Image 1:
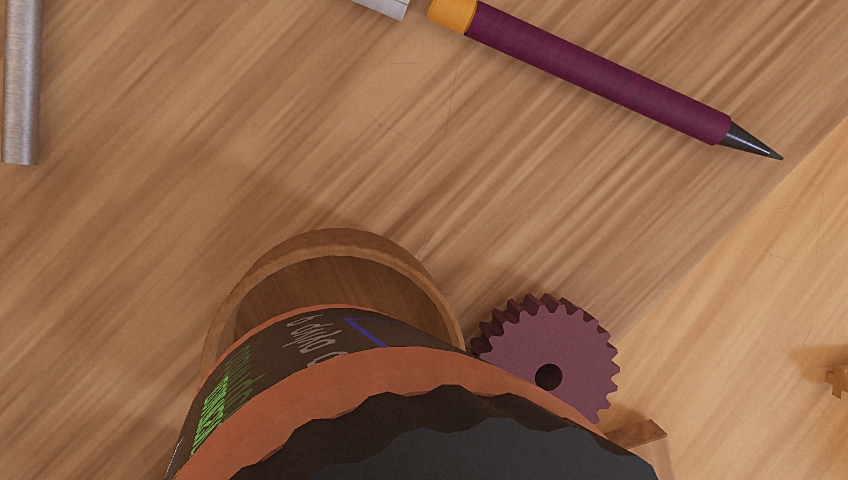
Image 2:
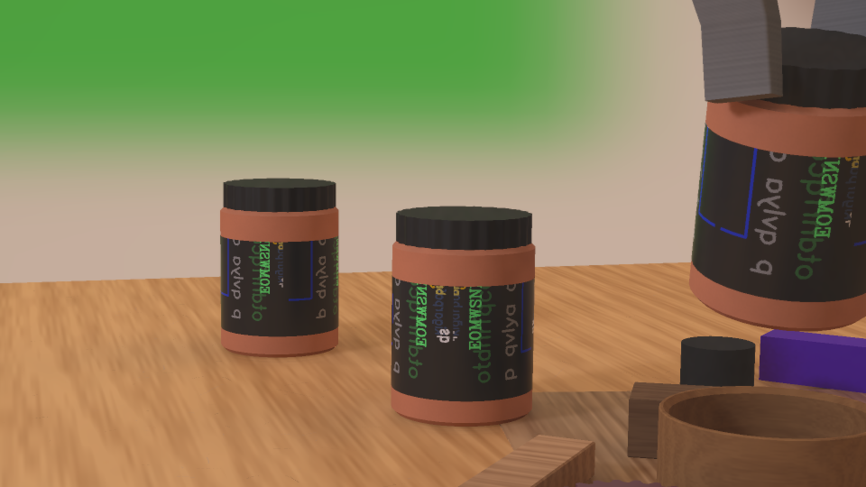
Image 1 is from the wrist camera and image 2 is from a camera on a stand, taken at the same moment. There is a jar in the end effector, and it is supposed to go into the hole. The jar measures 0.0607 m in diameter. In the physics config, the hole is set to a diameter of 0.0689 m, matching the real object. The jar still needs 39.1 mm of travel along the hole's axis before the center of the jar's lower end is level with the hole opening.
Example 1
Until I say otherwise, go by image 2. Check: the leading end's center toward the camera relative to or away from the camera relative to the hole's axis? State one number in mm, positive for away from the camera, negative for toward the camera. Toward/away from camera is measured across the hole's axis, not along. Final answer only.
0.7
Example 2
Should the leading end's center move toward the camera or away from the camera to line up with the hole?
Toward
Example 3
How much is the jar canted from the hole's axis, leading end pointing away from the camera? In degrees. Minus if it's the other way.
13
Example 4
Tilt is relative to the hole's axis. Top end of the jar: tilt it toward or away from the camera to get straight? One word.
away
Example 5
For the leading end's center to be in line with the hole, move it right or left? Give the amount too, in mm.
Left, 1.1 mm
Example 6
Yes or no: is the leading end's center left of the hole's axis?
No
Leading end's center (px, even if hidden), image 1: [329, 440]
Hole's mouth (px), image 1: [337, 374]
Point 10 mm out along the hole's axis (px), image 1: [336, 389]
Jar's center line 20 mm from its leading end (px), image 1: [343, 474]
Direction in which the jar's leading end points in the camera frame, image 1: [-0.29, 0.01, 0.96]
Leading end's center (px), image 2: [779, 296]
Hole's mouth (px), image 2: [771, 410]
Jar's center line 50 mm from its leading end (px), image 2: [797, 154]
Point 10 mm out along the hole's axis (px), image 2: [772, 381]
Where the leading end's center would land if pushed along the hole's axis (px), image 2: [775, 410]
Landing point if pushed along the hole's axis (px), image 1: [333, 372]
